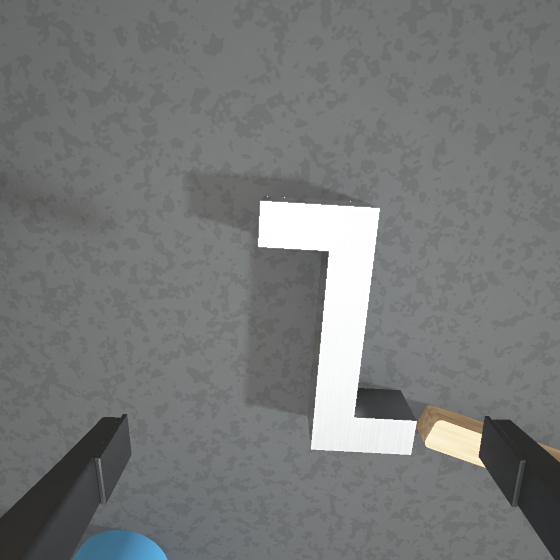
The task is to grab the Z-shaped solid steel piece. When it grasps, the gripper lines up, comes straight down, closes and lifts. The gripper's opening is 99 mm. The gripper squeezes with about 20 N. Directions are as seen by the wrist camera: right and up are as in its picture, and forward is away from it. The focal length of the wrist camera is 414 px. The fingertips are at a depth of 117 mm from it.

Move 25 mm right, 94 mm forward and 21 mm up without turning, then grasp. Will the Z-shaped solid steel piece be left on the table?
No.

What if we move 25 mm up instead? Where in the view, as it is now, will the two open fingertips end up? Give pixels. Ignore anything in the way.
(129, 347) and (480, 348)

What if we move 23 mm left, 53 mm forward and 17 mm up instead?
(119, 345) and (361, 346)

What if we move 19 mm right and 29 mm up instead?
(195, 331) and (546, 332)
